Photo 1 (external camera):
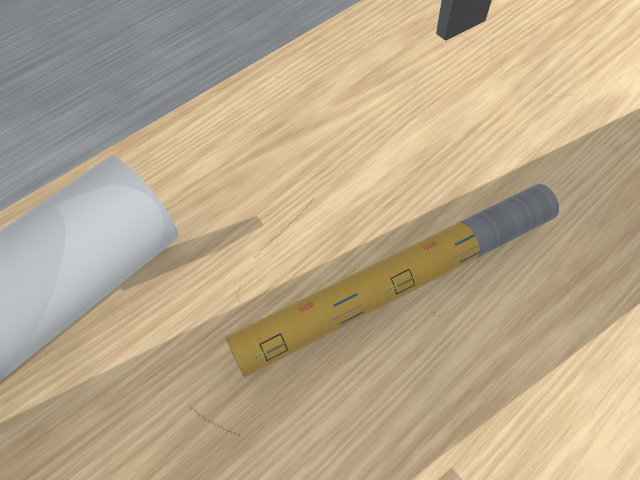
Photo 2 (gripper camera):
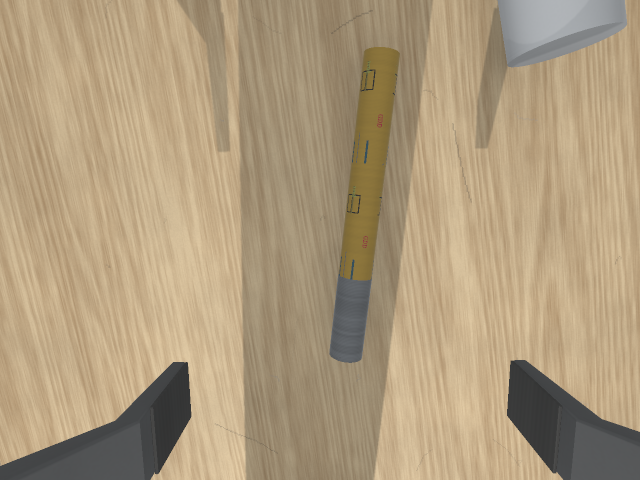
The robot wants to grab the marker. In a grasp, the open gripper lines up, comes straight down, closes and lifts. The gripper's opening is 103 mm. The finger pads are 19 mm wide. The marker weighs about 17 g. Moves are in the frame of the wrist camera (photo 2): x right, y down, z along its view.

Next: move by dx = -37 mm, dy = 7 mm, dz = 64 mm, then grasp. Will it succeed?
No

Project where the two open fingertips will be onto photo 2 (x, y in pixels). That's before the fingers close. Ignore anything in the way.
[162, 352] and [367, 350]

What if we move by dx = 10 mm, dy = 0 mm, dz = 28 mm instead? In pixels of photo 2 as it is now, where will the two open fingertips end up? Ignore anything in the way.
[239, 361] and [497, 360]

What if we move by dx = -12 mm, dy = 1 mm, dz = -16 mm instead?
[126, 415] and [492, 414]

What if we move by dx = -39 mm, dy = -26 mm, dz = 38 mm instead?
[130, 292] and [371, 290]

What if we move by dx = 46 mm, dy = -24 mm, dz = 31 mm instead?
[327, 300] and [581, 298]

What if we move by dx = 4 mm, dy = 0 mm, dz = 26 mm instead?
[222, 362] and [483, 361]

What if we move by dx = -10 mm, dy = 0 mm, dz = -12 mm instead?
[140, 406] and [495, 405]
